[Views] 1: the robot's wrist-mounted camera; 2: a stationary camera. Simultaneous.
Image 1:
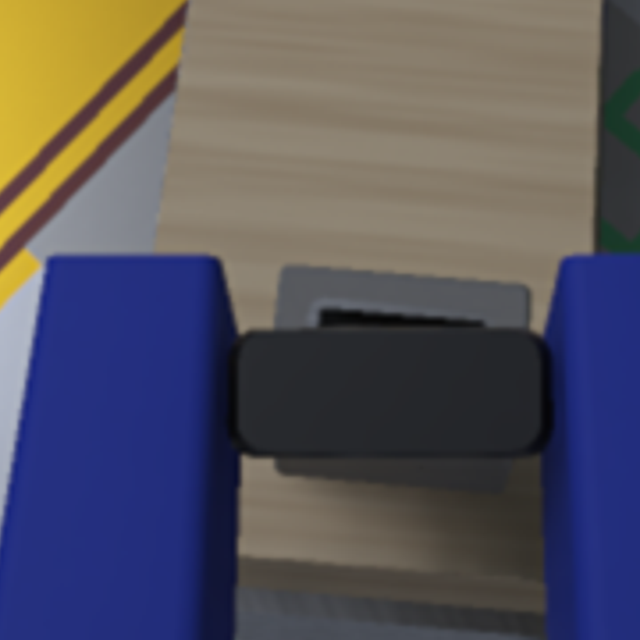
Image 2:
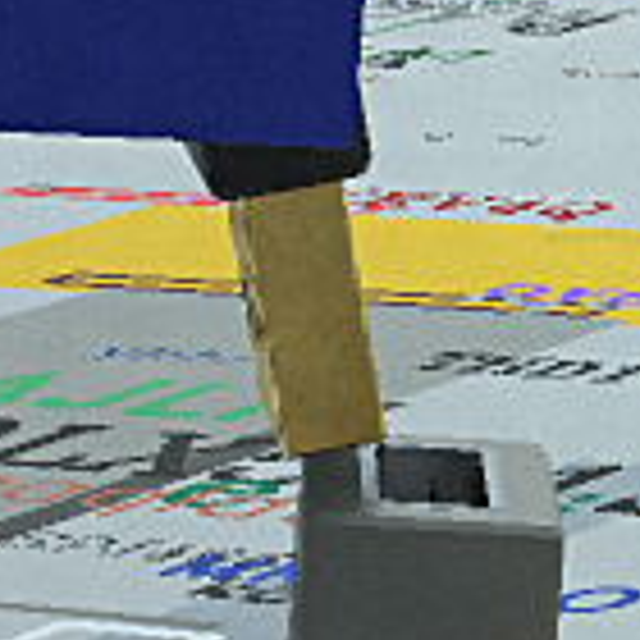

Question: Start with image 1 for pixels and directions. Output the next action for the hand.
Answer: Swing the grasped USB drive's tail end 14° away from the camera, pivoting on its leading end. Twist it 5° clockwise, as seen from its tail end. Shift the grasped USB drive 4.8 mm away from the camera. Then guide it straight in.

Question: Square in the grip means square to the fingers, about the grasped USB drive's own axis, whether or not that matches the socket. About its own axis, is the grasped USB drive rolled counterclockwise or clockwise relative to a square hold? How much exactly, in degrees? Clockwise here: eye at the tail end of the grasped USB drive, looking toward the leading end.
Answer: 0°

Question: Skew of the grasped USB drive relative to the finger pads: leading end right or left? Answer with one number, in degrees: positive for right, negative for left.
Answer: 0
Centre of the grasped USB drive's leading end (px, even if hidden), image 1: [393, 403]
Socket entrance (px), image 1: [400, 345]
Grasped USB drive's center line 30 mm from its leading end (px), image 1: [390, 392]
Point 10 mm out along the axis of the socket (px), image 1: [404, 302]
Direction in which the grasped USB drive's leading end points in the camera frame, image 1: [0.01, 0.22, 0.97]
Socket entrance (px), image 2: [431, 476]
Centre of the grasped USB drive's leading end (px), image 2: [325, 427]
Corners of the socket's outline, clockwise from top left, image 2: [374, 445], [480, 451], [490, 508], [379, 502]
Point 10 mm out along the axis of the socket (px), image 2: [448, 254]
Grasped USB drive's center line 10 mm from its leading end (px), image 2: [286, 207]
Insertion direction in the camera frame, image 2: [-0.09, 0.99, 0.11]
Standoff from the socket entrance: 1.8 mm
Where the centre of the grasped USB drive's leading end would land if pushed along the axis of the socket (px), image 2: [322, 468]
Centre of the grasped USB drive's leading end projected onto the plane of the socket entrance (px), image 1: [392, 410]

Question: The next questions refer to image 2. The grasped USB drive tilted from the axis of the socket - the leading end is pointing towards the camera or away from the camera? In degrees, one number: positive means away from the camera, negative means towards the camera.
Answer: 0
